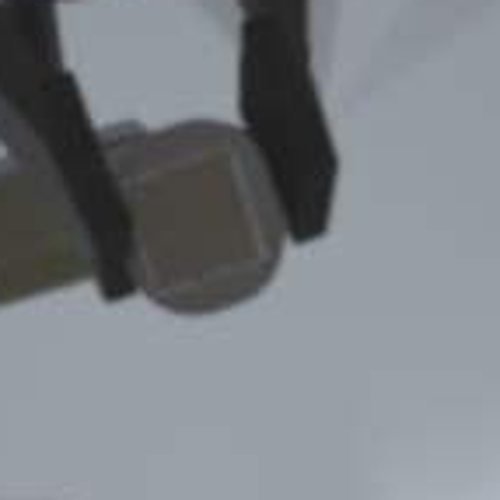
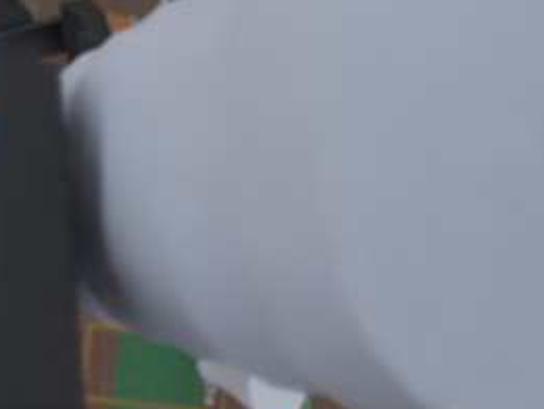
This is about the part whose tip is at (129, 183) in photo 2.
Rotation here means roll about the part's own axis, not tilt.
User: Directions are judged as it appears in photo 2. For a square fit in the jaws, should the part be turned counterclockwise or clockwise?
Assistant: counterclockwise
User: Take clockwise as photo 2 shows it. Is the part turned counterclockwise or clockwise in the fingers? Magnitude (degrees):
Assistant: clockwise, 2°
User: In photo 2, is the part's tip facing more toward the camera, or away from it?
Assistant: away
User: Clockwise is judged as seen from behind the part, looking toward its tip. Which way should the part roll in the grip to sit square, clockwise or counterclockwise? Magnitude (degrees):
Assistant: counterclockwise, 2°
